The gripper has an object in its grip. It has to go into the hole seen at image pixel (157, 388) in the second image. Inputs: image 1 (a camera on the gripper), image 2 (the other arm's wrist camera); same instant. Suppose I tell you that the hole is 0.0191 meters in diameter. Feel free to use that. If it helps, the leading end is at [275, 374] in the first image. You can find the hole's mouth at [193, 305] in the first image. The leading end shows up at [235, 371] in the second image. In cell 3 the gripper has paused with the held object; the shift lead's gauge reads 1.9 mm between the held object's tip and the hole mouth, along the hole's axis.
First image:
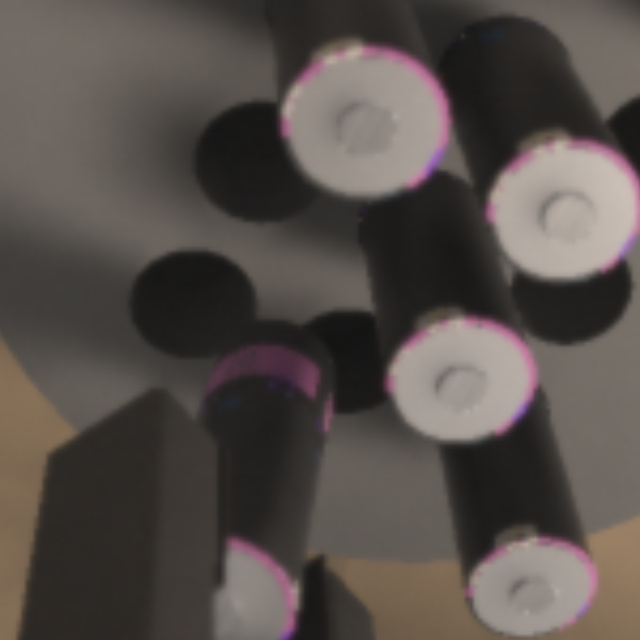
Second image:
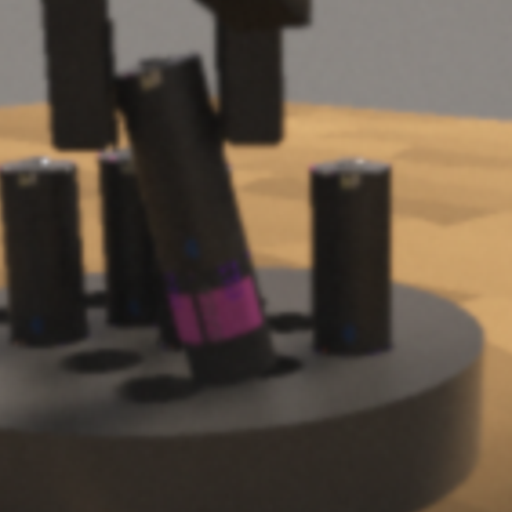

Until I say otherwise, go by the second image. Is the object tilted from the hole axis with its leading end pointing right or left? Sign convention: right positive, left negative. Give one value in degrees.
12.1
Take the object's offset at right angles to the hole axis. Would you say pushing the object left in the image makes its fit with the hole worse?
No
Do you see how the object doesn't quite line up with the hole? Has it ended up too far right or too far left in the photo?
It's ended up too far right.
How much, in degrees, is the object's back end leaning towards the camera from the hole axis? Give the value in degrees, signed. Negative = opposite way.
0.9
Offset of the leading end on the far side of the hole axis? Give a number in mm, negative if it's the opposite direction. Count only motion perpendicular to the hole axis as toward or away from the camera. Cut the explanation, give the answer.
3.6
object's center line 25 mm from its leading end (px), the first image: [256, 448]
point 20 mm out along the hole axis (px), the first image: [190, 379]
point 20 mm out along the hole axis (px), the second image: [153, 294]
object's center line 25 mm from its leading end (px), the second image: [205, 258]
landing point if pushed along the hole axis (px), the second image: [235, 379]
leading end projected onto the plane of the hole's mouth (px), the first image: [275, 367]
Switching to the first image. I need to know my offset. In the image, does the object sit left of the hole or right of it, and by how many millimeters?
Right of it, 12.2 mm
